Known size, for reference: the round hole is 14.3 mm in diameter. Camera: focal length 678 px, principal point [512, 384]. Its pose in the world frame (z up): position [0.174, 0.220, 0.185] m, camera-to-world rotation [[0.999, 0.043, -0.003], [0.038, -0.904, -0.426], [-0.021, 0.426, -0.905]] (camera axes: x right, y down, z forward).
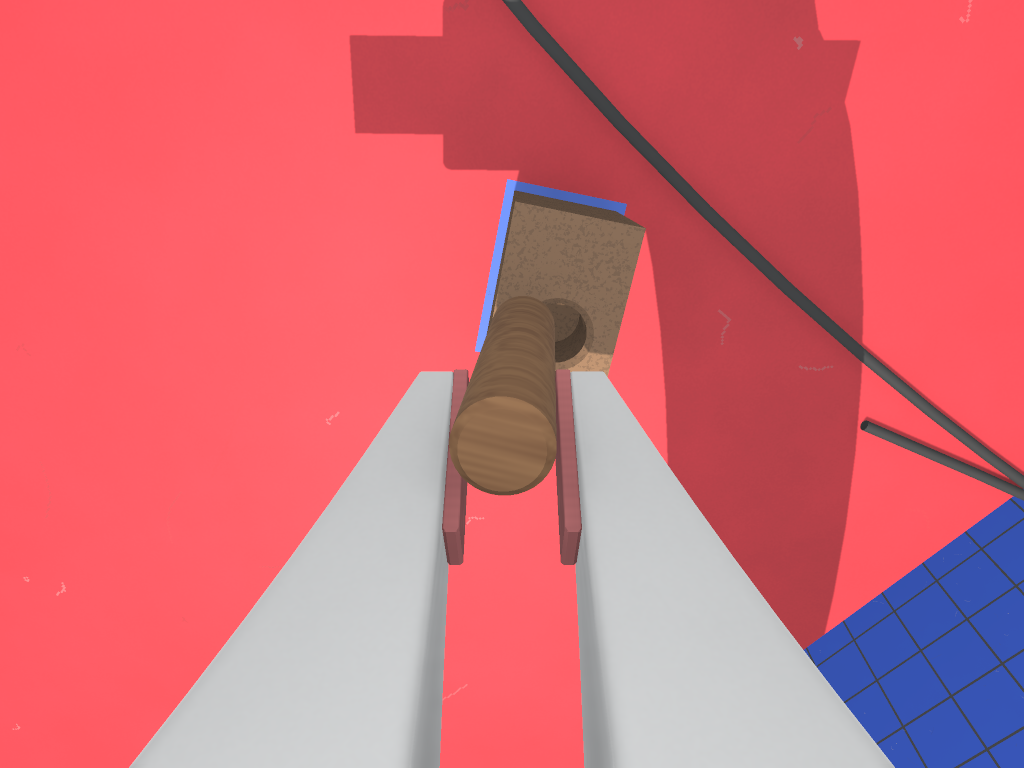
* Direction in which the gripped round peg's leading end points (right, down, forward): [0.06, -0.32, 0.95]
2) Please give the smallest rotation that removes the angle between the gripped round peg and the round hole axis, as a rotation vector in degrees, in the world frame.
[0, 3, 0]
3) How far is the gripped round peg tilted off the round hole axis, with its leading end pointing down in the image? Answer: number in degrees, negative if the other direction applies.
0
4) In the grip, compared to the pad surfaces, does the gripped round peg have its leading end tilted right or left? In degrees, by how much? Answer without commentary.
Right, 3°
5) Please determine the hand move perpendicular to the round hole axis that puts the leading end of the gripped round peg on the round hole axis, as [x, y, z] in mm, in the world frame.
[7.9, -3.3, 0.2]
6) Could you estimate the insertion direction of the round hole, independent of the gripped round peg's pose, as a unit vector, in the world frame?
[-0.02, -0.11, -0.99]
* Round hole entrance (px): [556, 335]
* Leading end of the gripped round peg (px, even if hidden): [523, 325]
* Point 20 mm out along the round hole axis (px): [562, 360]
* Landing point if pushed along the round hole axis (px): [523, 319]
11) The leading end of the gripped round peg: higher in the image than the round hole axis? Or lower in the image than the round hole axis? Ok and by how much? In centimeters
Higher, 0.36 cm
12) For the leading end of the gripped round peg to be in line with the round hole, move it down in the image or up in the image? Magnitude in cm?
Down, 0.36 cm
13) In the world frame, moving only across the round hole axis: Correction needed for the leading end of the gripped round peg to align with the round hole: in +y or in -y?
-y
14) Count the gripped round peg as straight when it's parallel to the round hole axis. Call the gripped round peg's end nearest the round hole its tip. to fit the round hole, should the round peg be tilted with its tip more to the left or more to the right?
left
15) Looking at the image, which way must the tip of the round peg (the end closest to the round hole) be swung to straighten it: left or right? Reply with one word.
left
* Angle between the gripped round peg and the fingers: 31°
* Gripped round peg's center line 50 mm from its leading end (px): [510, 403]
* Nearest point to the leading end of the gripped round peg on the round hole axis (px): [558, 341]
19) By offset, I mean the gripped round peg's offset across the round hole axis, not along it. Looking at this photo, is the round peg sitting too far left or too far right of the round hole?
It's sitting too far left.
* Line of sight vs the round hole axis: 15°
